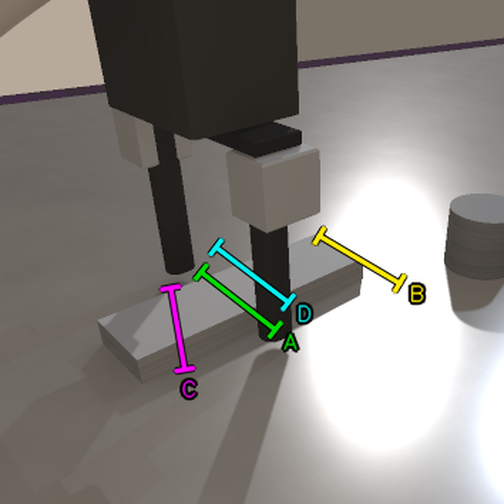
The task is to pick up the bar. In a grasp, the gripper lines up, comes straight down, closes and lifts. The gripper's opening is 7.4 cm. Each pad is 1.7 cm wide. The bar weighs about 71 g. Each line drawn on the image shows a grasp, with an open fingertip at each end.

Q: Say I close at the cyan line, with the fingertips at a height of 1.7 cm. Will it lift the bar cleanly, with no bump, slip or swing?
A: No.
